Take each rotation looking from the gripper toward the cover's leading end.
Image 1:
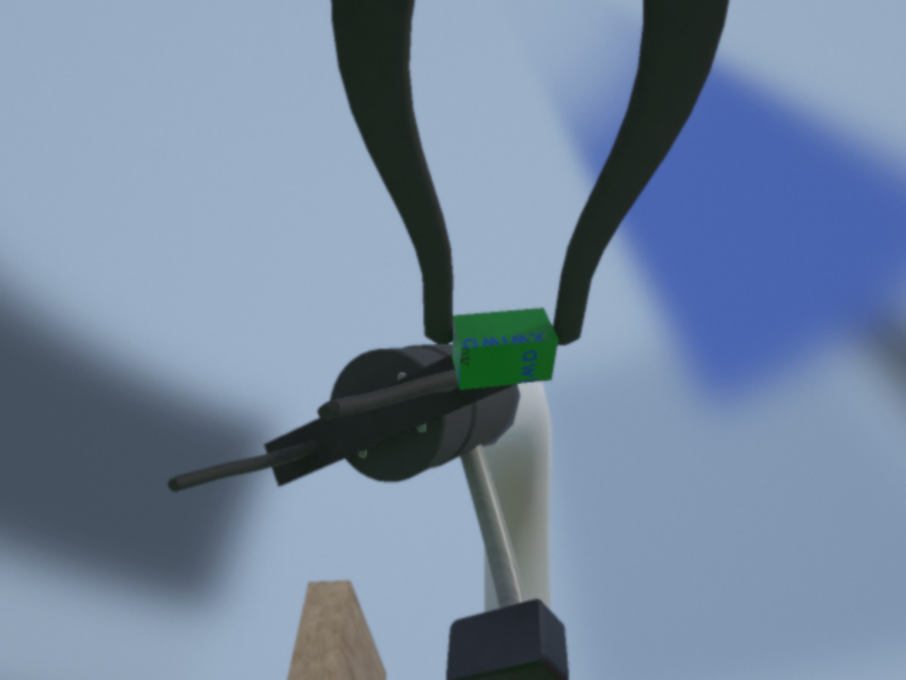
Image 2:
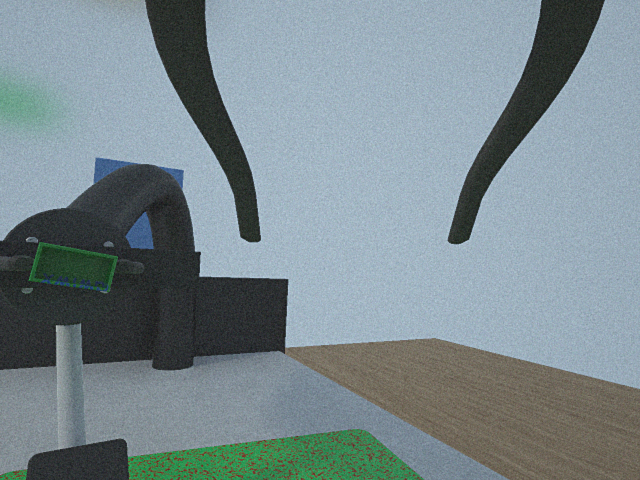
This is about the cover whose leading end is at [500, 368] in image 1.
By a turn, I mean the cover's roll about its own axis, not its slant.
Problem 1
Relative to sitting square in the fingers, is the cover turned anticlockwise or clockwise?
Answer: anticlockwise

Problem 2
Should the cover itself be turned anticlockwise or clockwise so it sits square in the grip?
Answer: clockwise
